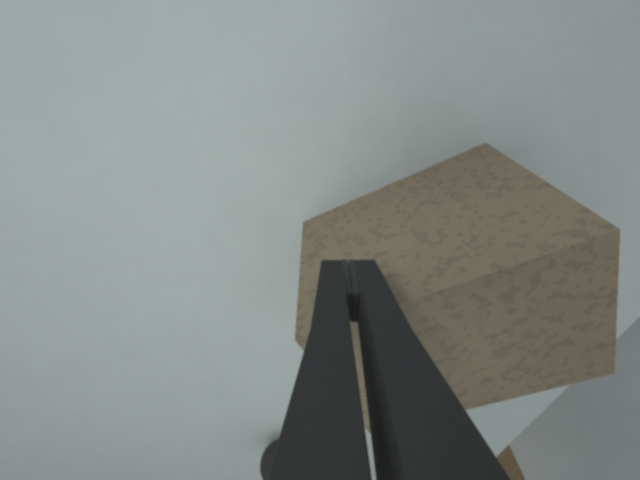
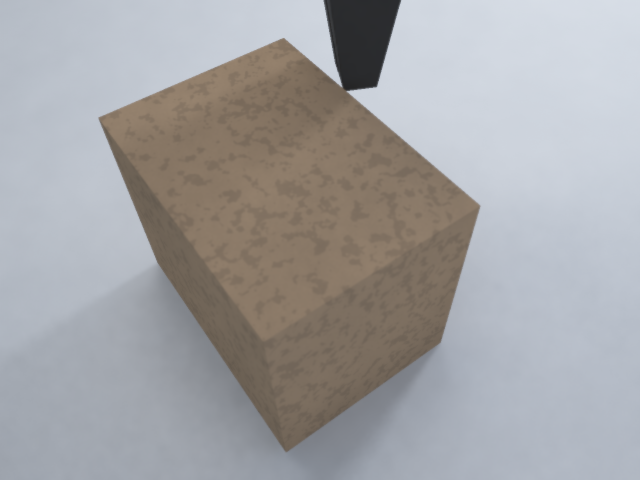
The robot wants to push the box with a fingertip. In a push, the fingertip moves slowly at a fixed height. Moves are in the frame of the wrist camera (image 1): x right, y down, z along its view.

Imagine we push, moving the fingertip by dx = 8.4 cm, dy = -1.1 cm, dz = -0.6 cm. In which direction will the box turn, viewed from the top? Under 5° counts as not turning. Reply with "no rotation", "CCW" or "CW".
CW

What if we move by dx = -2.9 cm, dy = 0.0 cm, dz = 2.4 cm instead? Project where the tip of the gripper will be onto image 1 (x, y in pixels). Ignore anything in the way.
(274, 267)

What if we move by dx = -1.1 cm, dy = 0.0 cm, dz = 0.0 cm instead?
(314, 272)

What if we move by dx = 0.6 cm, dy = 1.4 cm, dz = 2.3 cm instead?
(357, 300)

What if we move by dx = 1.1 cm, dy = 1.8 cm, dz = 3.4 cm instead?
(365, 304)

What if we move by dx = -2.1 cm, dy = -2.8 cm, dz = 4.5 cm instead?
(297, 206)

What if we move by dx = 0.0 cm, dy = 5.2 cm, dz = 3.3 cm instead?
(340, 379)

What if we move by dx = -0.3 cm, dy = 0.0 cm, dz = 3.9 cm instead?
(334, 264)

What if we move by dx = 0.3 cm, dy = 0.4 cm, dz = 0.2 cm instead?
(355, 283)
